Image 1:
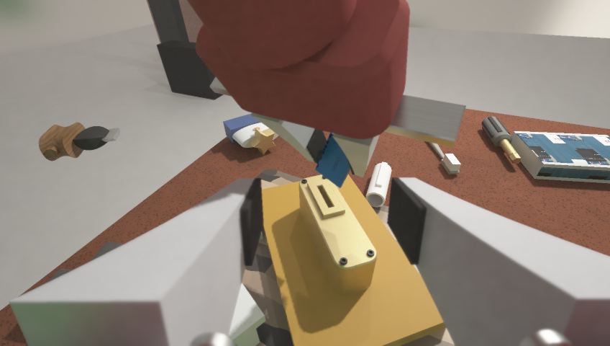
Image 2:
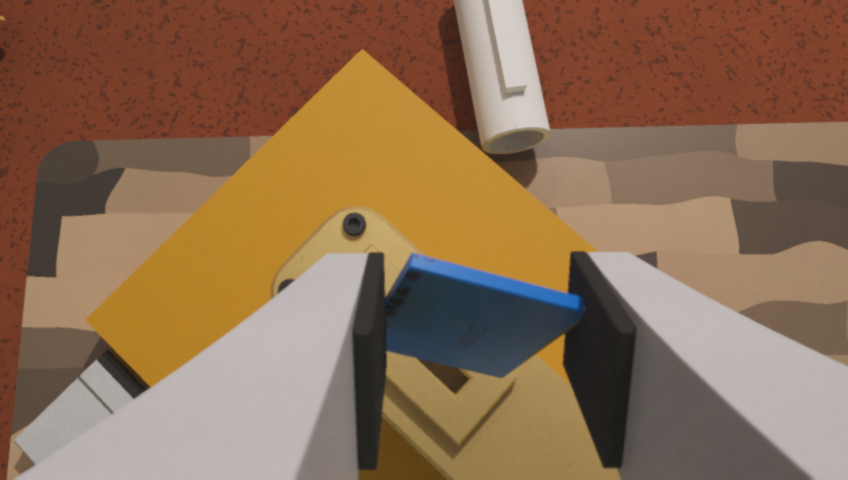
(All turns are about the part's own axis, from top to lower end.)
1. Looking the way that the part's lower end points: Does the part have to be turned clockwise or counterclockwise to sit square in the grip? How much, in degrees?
9° counterclockwise

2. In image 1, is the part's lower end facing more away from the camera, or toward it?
Away

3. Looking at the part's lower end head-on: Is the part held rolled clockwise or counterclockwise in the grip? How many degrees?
9° counterclockwise
